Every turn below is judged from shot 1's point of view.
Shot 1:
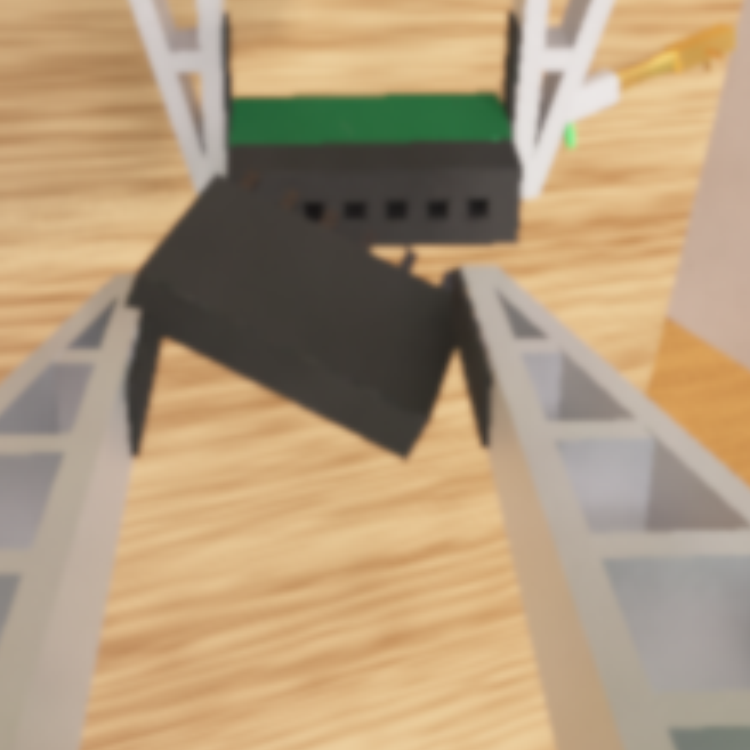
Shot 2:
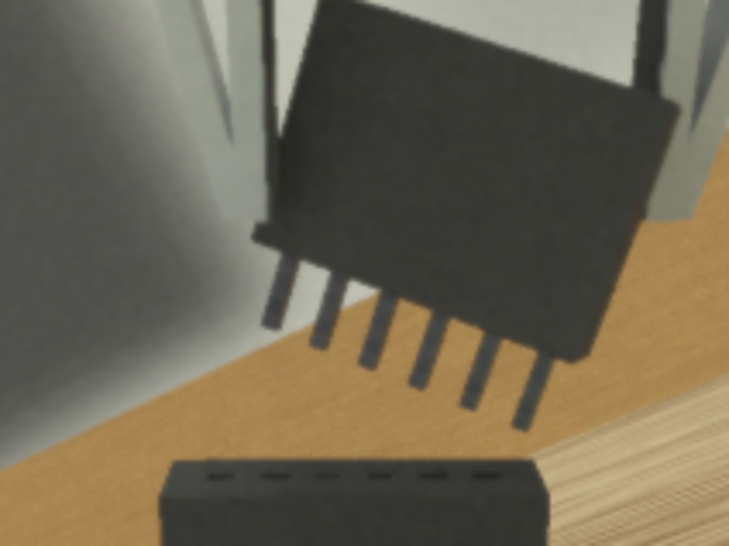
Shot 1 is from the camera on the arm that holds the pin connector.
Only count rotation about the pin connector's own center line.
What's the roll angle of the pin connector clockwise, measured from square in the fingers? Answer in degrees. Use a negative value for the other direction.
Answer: 23

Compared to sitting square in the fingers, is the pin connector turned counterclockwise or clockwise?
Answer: Clockwise
